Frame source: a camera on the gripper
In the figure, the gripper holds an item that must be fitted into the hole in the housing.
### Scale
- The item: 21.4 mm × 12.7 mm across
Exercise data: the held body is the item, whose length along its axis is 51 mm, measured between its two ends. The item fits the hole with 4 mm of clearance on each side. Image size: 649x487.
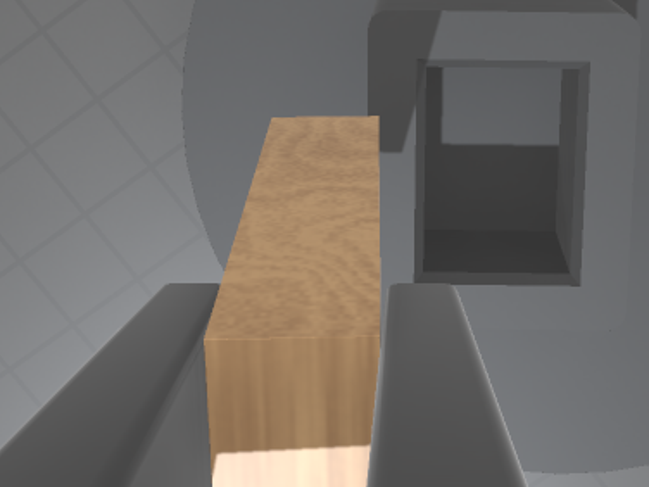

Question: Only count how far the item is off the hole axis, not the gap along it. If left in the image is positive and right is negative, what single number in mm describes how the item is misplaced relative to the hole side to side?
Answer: +22.2 mm
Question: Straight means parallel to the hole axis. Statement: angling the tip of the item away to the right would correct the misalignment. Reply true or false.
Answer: true
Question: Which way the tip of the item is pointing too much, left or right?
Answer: It points too much to the left.
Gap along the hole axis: 15.5 mm
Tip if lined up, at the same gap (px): (509, 213)
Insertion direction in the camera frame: [0.00, -0.18, 0.98]
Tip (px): (327, 200)
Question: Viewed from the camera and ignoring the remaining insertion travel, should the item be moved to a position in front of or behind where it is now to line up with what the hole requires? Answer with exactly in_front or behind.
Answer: behind
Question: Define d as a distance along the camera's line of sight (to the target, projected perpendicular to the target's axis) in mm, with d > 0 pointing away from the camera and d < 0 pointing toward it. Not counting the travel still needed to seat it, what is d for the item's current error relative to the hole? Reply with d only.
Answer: -1.4
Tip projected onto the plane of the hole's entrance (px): (337, 163)
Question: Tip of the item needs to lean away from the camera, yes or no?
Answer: Yes
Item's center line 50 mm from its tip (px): (297, 455)
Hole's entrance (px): (500, 175)
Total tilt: 4.6°
